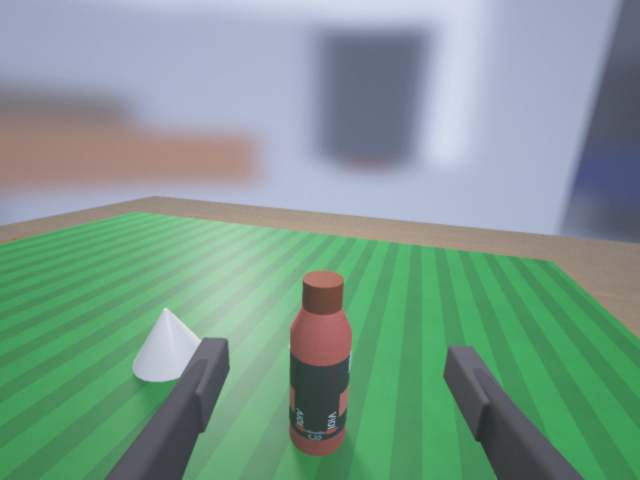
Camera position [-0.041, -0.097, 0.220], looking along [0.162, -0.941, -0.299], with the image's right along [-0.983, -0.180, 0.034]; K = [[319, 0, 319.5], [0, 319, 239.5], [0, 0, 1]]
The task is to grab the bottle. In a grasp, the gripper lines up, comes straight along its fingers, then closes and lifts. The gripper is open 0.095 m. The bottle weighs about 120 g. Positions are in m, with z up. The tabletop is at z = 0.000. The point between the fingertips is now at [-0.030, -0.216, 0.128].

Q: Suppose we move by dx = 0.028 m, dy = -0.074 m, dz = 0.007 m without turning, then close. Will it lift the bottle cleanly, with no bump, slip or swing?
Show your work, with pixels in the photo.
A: Open fingertips: [238, 270] and [381, 274]
Their height above the table: 0.135 m
Way in: clear.
The fingers overlap it by 0.014 m from their tips.
Width at the pads: 0.027 m
Once gripped, the pads press on it about 5° from head-on.
Weight: about 120 g
Center of mass: [319, 369]
The pads can hold that.
Answer: Yes
